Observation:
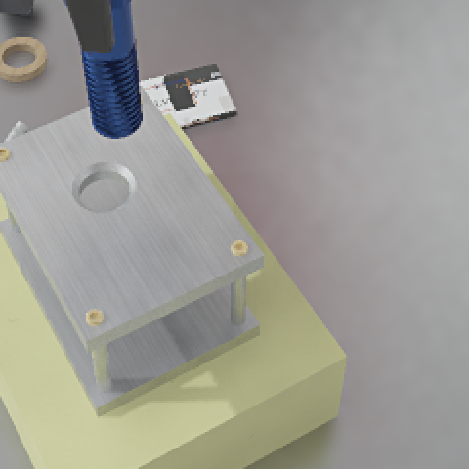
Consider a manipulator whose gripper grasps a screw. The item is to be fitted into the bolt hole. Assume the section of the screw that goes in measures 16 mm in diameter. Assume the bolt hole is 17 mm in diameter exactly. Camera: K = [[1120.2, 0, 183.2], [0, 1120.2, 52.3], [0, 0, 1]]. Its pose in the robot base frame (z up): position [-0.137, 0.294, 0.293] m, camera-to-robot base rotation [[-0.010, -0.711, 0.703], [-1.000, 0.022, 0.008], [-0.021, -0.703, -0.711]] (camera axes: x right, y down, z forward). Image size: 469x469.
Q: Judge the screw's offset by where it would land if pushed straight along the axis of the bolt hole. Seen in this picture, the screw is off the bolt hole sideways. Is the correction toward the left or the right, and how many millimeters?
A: Toward the left, 6.3 mm
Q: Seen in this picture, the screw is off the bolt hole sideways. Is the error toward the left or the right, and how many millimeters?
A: Toward the right, 6.3 mm
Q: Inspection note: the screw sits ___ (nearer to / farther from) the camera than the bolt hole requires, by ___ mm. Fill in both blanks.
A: Nearer to, 2.1 mm
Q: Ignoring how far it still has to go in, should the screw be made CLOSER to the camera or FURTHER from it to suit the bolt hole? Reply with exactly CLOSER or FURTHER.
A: FURTHER
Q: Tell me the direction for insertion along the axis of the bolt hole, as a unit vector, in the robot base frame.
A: [0.00, 0.00, -1.00]
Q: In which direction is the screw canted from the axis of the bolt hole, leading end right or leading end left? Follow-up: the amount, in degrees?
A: 1 degree right
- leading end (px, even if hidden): (117, 120)
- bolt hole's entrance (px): (104, 186)
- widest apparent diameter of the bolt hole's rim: 52 px
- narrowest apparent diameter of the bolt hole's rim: 41 px
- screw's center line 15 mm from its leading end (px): (113, 86)
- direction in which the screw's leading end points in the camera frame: [0.04, 0.70, 0.71]
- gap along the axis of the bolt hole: 34.3 mm
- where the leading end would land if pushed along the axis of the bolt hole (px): (123, 189)
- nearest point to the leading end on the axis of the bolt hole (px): (96, 117)
